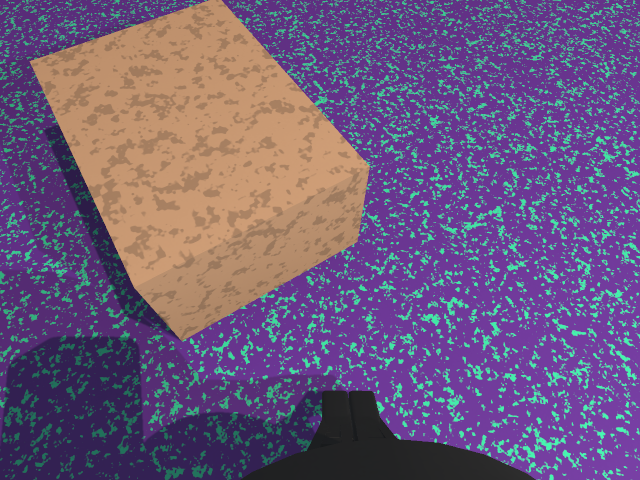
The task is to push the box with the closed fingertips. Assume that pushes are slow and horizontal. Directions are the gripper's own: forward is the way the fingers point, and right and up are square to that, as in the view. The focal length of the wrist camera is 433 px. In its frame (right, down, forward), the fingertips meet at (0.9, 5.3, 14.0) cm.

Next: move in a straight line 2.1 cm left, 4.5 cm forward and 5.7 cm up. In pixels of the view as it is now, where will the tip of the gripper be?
(290, 215)

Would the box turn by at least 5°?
Yes.
